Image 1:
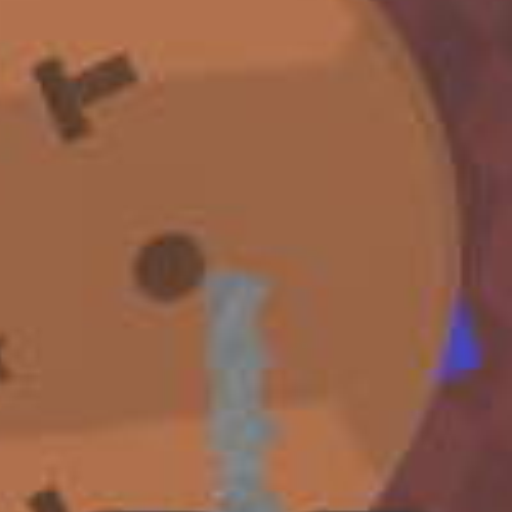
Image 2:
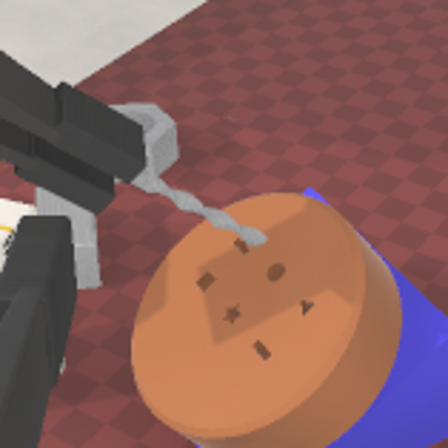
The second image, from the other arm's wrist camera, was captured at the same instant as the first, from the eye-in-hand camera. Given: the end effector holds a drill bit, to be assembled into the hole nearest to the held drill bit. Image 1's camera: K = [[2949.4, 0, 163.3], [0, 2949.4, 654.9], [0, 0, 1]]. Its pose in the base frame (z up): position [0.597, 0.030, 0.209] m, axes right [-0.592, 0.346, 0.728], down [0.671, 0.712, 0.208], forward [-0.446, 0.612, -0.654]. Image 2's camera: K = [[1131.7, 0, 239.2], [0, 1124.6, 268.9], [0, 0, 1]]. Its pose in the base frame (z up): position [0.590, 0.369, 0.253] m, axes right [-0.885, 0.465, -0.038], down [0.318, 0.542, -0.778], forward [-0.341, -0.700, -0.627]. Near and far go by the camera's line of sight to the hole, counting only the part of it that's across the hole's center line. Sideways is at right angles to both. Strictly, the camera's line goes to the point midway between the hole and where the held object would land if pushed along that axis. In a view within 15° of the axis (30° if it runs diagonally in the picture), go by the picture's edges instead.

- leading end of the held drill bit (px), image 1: (237, 283)
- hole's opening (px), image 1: (170, 267)
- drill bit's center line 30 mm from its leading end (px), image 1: (246, 465)
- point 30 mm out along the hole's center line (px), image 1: (285, 455)
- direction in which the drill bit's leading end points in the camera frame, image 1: [0.00, -0.51, 0.86]
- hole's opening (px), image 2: (275, 272)
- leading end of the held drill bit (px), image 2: (261, 241)
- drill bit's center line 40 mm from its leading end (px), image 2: (147, 181)
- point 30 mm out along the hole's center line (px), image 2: (218, 219)
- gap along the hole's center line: 10 mm
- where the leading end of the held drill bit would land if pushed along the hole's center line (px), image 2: (280, 259)
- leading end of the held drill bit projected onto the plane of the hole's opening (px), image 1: (198, 224)

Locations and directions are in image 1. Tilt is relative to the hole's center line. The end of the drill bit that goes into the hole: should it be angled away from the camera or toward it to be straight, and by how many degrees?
Toward the camera, 11°

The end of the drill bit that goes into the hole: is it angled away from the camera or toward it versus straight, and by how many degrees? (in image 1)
Away from the camera, 11°

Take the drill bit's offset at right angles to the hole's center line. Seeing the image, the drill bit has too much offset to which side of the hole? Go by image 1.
The right

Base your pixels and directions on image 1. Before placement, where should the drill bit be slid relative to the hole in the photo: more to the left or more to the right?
It should be slid more to the left.

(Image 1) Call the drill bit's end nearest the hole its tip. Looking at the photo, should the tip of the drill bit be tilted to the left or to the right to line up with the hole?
To the left.

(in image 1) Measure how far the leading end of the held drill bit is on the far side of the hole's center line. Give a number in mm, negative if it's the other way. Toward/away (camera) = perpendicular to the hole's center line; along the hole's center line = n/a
-2

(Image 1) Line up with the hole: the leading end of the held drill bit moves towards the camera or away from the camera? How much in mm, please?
away, 2 mm
